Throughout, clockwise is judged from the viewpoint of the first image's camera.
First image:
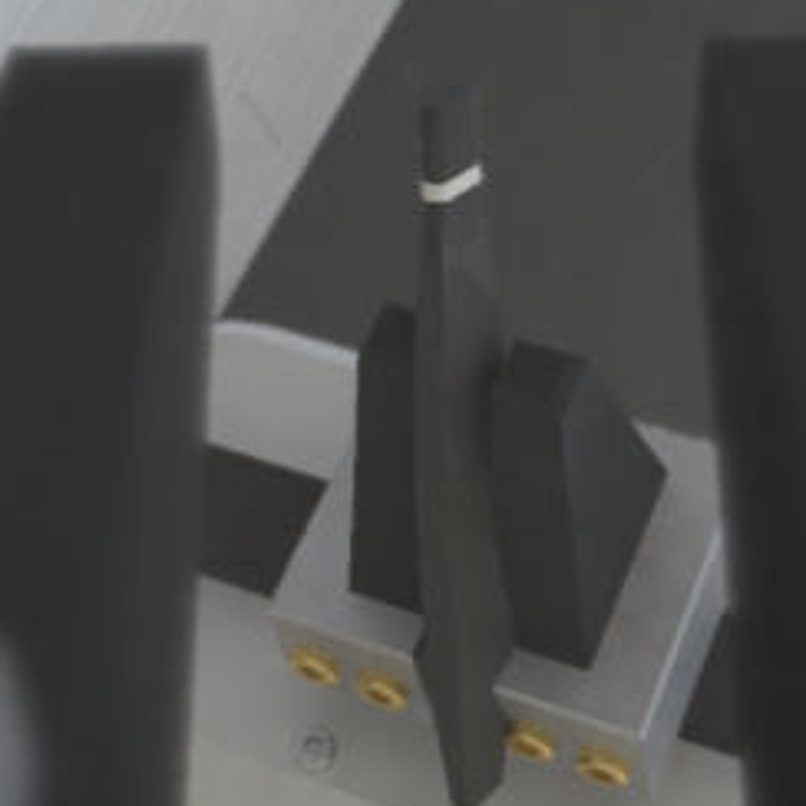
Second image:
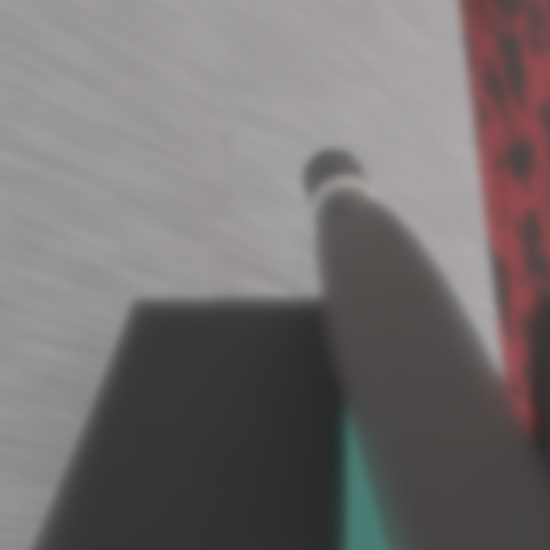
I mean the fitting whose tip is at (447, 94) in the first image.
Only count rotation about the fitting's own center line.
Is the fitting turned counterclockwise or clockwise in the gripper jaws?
clockwise
